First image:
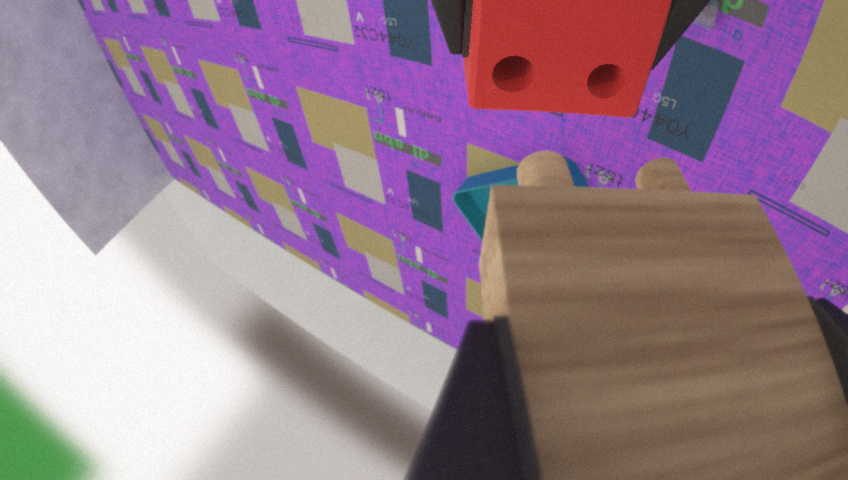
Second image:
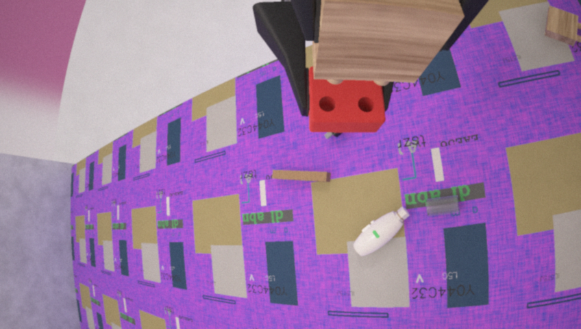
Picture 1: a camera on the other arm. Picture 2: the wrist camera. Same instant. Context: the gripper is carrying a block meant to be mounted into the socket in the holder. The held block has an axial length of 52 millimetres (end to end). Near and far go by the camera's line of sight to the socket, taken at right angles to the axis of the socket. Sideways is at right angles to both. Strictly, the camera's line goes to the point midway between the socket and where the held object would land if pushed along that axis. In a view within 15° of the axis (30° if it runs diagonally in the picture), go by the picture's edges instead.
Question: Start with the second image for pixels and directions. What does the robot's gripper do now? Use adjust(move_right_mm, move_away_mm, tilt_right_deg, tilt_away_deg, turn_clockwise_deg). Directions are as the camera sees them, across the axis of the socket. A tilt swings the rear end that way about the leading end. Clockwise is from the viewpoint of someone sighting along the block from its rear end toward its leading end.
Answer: adjust(0.0, -0.1, 0, 0, 0)
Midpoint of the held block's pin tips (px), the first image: (601, 170)
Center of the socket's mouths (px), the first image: (561, 77)
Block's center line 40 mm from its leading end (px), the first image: (681, 442)
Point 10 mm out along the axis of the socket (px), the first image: (574, 106)
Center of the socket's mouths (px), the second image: (346, 104)
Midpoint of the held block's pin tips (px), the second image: (358, 77)
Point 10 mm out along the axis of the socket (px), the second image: (350, 95)
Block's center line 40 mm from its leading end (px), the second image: (383, 13)
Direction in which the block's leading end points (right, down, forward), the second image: [0.00, 0.22, 0.98]
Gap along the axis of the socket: 27 mm
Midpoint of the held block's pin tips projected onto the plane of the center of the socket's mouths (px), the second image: (347, 103)
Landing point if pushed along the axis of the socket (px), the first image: (561, 77)
